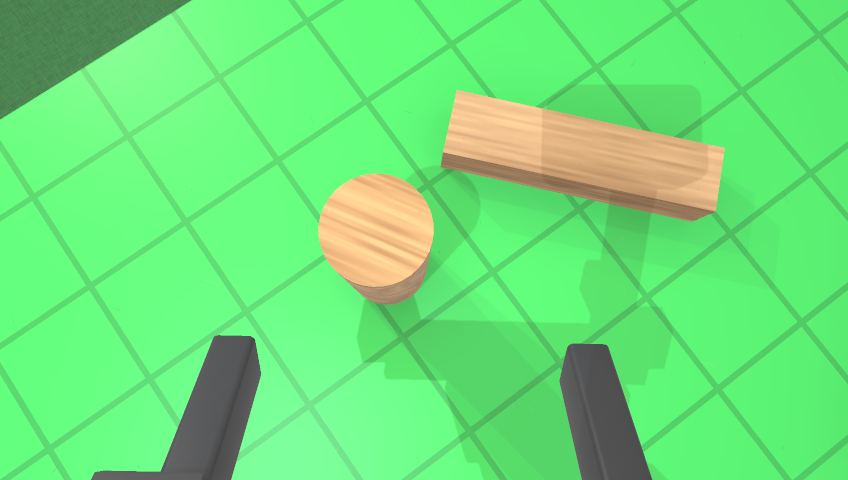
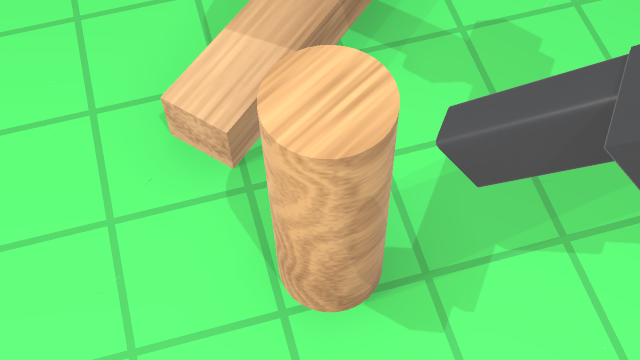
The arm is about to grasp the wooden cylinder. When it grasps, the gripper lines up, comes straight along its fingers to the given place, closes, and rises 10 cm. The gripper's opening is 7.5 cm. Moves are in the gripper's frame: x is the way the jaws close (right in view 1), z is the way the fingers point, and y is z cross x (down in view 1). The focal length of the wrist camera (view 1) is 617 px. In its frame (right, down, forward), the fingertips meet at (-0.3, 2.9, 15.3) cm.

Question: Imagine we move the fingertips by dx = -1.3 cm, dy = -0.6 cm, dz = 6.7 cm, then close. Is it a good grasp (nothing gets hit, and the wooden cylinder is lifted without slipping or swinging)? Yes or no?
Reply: Yes

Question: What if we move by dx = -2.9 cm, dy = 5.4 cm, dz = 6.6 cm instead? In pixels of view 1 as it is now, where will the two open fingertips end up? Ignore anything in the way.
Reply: (237, 324) and (433, 329)

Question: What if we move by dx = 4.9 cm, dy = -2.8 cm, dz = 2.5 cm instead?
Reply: (459, 208) and (751, 216)

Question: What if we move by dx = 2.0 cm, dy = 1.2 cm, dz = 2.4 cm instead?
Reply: (352, 323) and (608, 329)
